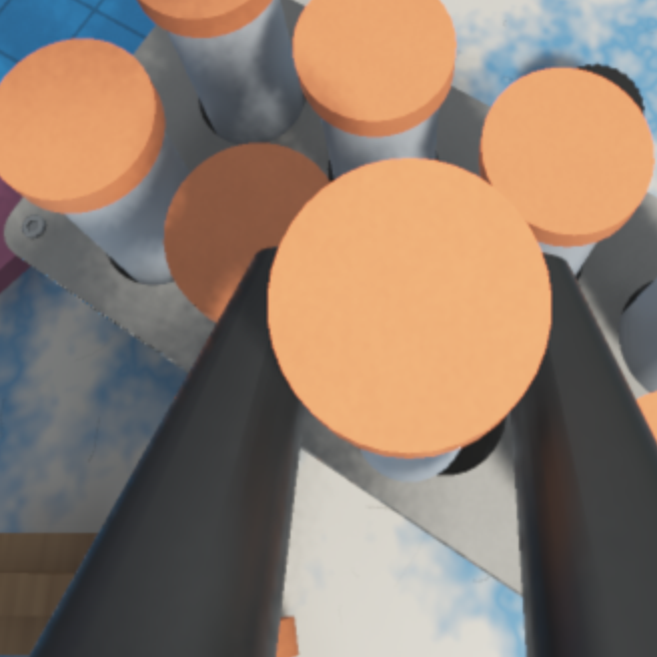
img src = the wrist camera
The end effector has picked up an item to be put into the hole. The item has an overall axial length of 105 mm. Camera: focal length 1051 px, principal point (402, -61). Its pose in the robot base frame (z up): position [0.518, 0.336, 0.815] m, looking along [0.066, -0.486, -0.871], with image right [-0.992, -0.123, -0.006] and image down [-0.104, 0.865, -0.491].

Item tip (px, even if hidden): (409, 418)
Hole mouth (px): (444, 406)
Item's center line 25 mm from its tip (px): (409, 402)
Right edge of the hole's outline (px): (506, 406)
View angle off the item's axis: 5 degrees
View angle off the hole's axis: 6 degrees

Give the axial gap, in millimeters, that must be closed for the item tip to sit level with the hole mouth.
Unclear from nearly end-on: about 0 to 9 mm. A look from the side would help.
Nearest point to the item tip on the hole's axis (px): (444, 406)
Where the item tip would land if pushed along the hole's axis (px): (409, 418)

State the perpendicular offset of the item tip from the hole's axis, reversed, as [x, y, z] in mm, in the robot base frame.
[-5.6, -2.6, 0.0]

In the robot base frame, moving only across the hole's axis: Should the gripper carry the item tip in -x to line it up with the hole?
Yes

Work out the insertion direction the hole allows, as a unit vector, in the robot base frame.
[0.00, 0.00, -1.00]

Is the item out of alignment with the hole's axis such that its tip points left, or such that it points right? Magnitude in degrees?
0 degrees

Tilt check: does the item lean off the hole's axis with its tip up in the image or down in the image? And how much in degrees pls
0 degrees

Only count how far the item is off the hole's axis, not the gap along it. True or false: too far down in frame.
True

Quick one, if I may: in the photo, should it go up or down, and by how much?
Up, 2 mm

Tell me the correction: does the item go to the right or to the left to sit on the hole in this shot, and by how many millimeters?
To the right, 6 millimeters
